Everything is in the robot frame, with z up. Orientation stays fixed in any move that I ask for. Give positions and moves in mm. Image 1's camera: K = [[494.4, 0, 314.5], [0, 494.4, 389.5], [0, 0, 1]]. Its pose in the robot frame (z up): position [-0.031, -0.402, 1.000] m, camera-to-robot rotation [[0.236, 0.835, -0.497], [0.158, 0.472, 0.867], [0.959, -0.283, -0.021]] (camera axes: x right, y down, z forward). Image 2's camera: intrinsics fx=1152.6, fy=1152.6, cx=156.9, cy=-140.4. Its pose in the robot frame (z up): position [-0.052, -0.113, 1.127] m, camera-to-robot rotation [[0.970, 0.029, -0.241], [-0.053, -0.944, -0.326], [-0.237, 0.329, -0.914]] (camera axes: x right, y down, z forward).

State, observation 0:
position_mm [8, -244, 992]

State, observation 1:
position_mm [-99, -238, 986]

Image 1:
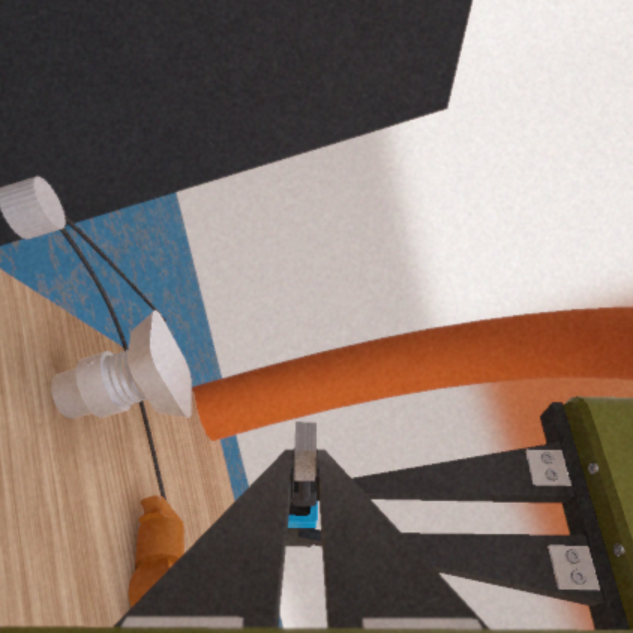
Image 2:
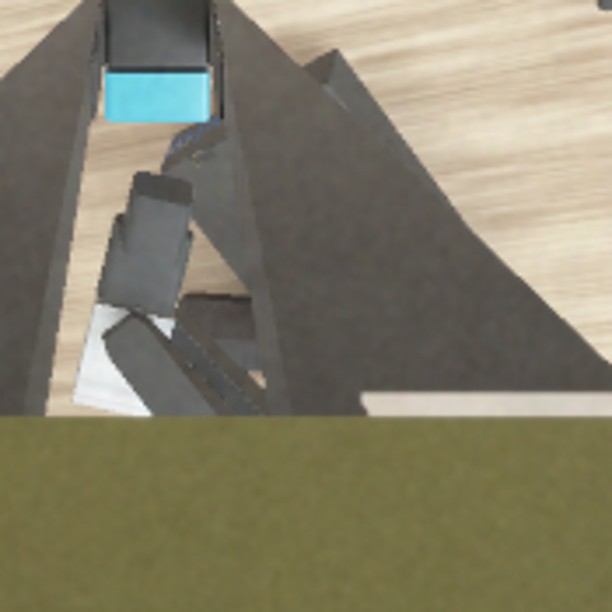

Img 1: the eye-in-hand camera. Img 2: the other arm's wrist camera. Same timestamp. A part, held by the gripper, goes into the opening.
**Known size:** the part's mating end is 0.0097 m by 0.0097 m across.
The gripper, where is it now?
[-99, -238, 986]
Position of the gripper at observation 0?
[8, -244, 992]
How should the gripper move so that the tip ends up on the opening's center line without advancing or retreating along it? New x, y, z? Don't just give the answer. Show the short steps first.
Now at [-99, -238, 986]
Move by [-1, 0, -2]
x: -99 - 1 = -100
y: -238 + 0 = -238
z: 986 - 2 = 984
Answer: [-100, -238, 984]
